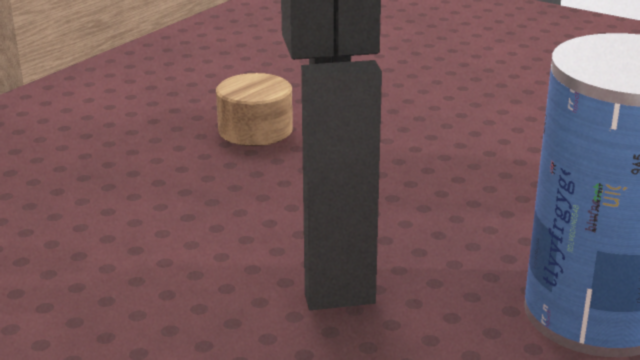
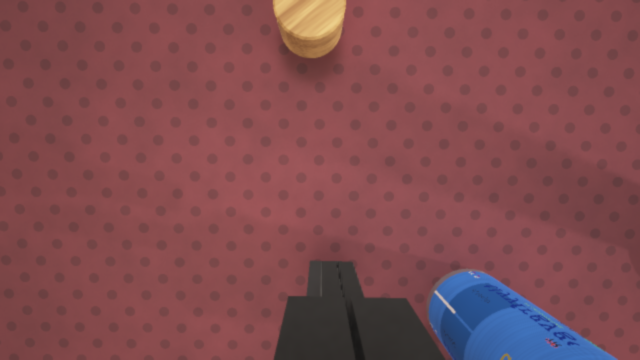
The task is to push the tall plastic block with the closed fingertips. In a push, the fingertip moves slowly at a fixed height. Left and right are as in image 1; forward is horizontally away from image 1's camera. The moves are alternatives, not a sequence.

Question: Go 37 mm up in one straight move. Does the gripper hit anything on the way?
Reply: No.

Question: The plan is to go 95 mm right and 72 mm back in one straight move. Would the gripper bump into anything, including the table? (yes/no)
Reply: yes

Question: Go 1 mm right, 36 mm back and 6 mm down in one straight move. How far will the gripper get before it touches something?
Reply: About 7 mm
